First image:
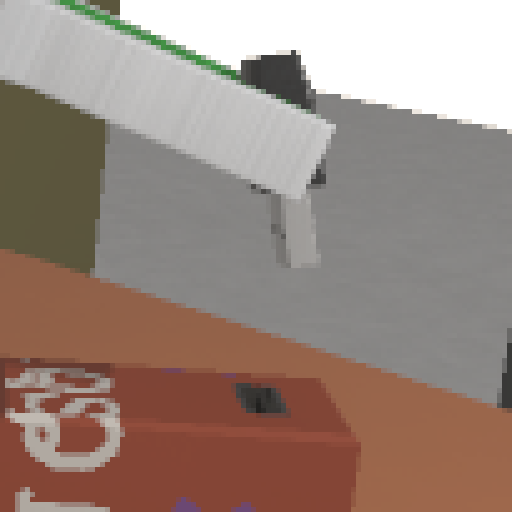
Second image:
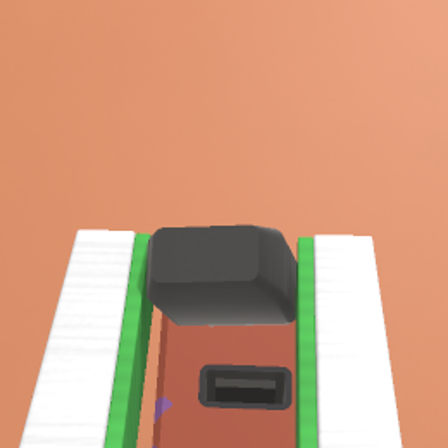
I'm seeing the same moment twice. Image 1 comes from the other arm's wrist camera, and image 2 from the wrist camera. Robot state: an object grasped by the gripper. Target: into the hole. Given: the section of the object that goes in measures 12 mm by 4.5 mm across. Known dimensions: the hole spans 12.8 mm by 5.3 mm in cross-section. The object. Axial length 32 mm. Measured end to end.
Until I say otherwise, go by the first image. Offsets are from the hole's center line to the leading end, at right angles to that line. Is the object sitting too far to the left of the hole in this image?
No
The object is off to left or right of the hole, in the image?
Right
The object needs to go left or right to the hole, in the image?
Left
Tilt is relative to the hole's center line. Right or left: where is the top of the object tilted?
left
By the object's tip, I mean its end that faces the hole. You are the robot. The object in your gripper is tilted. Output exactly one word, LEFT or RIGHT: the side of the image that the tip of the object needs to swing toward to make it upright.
LEFT
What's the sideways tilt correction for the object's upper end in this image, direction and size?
Right, 15°
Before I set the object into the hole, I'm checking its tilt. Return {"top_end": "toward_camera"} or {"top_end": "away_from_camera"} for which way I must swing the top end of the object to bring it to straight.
{"top_end": "toward_camera"}
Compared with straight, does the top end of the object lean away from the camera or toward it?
away
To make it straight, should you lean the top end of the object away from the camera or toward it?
toward
